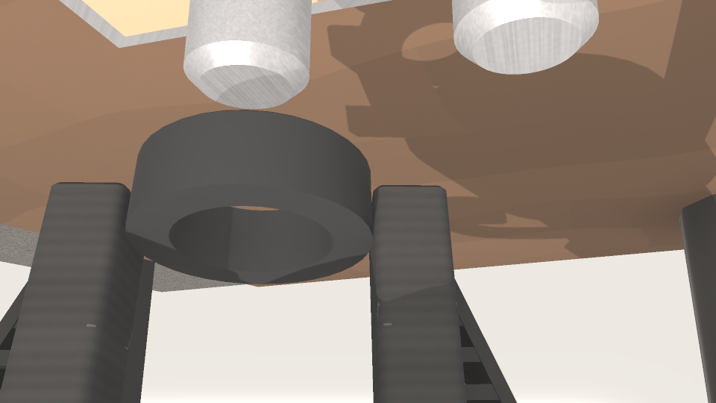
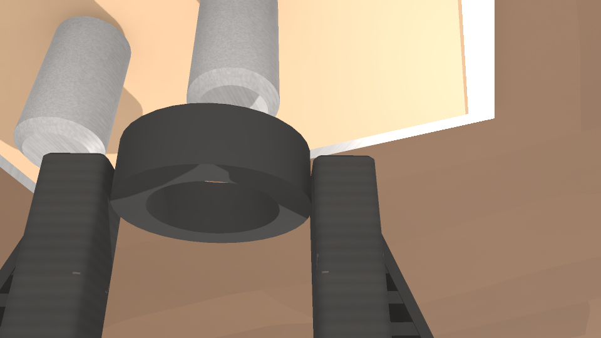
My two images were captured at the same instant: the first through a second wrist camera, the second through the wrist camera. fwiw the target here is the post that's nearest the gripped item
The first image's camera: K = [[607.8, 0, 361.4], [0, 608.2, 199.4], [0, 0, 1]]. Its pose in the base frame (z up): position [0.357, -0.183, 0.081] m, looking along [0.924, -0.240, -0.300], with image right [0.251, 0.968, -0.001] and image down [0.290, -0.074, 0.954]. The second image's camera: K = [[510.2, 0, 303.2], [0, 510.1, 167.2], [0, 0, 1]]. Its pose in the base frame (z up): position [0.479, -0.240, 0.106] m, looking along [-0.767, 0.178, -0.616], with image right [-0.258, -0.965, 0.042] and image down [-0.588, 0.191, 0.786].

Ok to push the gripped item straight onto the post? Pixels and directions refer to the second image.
No. Swing the gripped item's tail end 10 deg toward the viewer, pivoting on its leading end. Move the gripped item 2.0 mm to the right and 1.6 mm away from the viewer. Then push it straight on.
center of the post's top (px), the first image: [246, 88]
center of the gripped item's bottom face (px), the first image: [257, 176]
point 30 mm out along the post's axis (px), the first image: [231, 326]
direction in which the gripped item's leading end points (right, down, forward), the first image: [-0.02, -0.88, 0.47]
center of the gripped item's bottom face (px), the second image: [217, 155]
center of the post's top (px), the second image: [233, 111]
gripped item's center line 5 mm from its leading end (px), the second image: [215, 184]
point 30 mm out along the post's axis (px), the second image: [223, 272]
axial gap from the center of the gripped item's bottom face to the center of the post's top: 11.2 mm
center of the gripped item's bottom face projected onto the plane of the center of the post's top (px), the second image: [221, 103]
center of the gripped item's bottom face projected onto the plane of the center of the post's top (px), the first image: [261, 95]
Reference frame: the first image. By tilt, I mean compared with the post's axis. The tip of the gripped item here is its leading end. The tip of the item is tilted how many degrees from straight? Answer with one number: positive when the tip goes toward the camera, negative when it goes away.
-10°
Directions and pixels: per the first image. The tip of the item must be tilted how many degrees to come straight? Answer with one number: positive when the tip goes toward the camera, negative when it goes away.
+10°
